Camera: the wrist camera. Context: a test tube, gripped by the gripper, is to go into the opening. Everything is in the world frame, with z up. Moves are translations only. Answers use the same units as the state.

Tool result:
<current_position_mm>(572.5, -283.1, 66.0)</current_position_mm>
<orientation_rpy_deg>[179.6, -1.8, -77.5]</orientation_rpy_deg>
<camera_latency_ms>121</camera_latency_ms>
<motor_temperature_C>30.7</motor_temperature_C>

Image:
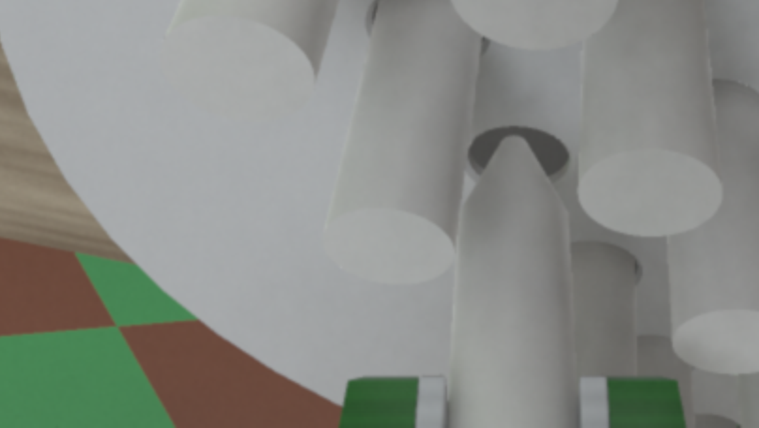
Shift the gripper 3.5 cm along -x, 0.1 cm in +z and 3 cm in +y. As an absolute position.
(537.5, -253.1, 67.0)
